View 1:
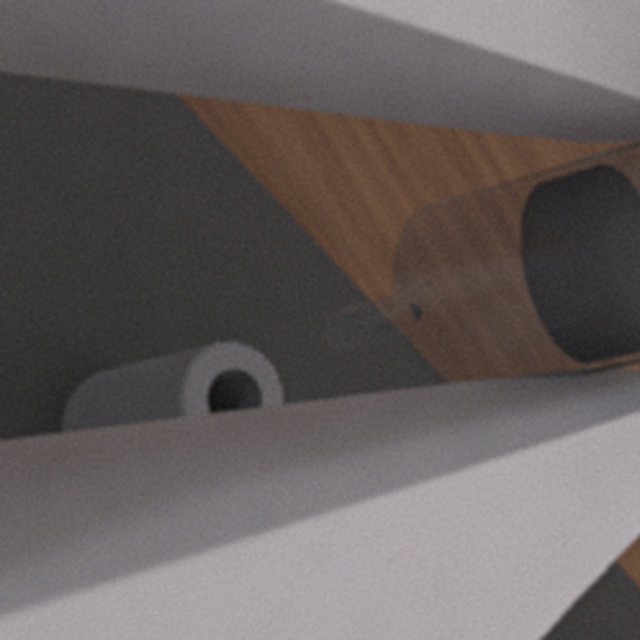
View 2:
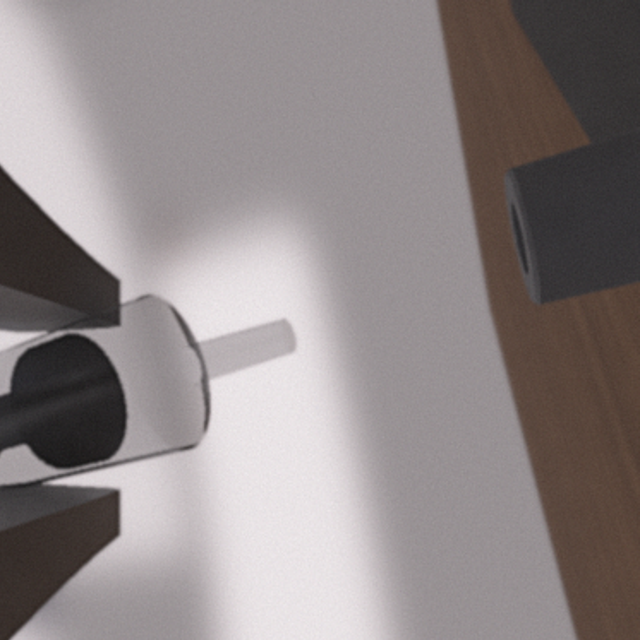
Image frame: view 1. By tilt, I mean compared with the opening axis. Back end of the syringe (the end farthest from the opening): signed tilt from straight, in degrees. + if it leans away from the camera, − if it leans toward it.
8°
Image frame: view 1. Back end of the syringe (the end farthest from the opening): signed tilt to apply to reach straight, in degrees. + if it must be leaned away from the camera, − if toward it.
-8°
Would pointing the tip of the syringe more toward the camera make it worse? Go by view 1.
Yes
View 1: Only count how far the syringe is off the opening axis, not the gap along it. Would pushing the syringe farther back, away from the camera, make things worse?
No
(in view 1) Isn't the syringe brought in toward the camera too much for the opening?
Yes
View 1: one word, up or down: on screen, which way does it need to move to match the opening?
down
